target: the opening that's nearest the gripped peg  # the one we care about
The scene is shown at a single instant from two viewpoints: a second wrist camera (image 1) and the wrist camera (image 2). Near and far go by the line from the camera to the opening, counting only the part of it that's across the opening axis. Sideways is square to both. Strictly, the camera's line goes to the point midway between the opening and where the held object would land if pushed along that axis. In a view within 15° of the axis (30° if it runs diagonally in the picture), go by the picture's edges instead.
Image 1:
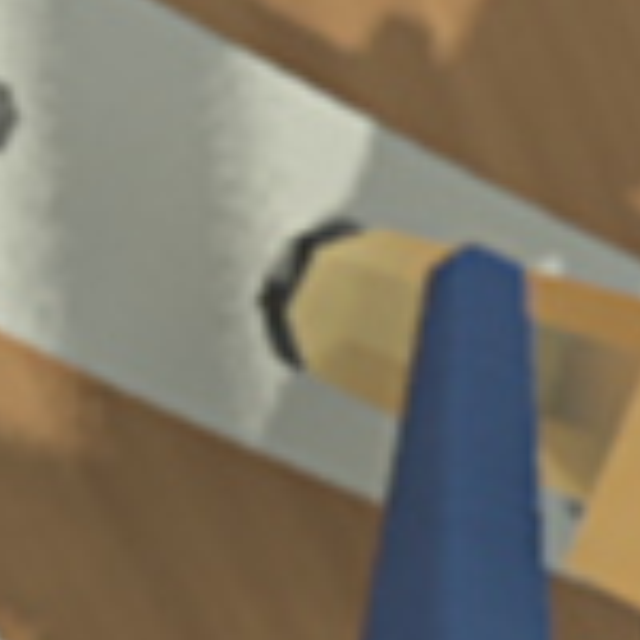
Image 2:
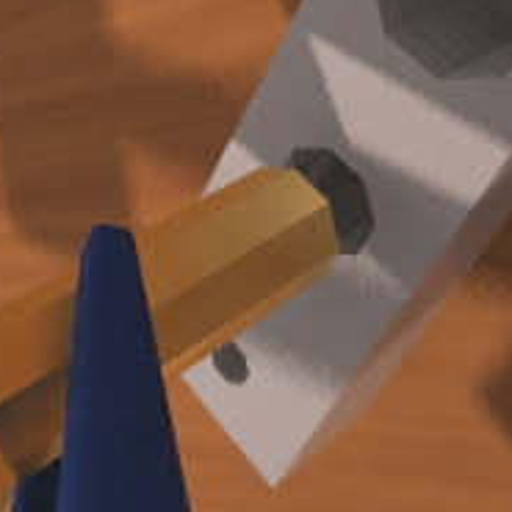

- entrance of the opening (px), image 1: (336, 301)
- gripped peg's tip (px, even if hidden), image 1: (368, 313)
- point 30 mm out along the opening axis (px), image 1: (494, 361)
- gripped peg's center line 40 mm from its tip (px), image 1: (611, 401)
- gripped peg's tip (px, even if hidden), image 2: (293, 220)
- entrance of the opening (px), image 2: (325, 200)
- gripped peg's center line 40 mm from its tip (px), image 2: (65, 357)
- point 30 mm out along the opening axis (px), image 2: (173, 292)
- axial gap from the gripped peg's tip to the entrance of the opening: 7 mm
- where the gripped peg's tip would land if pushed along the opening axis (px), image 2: (324, 200)
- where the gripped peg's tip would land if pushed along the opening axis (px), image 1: (336, 301)
